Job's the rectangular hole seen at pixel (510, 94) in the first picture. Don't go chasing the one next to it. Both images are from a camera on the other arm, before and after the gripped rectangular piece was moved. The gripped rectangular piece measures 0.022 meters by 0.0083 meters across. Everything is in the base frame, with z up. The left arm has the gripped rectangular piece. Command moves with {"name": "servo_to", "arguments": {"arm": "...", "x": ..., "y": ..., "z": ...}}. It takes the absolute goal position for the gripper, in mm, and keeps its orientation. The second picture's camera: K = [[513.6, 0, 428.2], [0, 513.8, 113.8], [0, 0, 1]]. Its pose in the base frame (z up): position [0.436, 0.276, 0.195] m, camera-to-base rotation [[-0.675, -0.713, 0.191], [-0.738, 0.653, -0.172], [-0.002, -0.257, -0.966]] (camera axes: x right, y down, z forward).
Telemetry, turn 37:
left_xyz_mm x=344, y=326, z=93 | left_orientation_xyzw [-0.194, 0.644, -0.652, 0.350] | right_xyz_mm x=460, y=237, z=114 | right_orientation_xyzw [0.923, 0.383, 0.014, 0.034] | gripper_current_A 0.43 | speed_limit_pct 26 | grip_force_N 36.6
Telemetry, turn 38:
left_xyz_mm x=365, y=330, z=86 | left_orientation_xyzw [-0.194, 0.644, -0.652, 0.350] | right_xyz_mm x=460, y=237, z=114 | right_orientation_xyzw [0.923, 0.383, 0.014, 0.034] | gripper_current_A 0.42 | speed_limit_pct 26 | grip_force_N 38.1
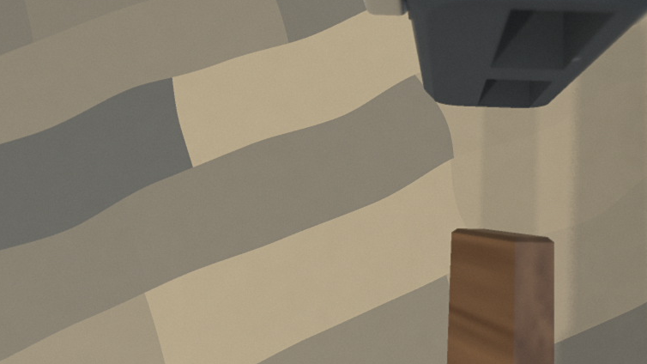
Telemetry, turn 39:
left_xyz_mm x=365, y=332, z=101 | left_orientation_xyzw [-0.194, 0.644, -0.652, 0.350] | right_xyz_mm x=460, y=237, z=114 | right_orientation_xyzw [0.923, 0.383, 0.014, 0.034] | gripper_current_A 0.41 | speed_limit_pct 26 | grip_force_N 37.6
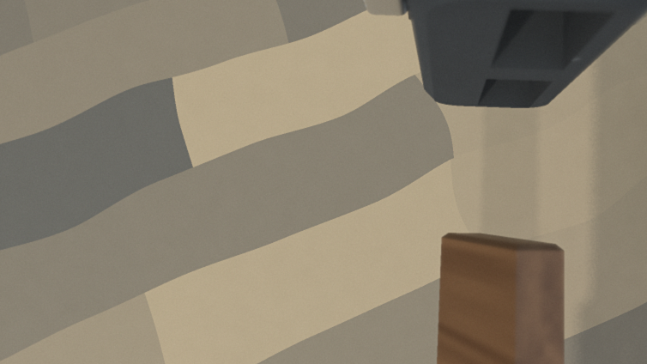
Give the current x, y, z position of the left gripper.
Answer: x=365, y=332, z=101
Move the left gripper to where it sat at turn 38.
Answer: {"name": "servo_to", "arguments": {"arm": "left", "x": 365, "y": 330, "z": 86}}
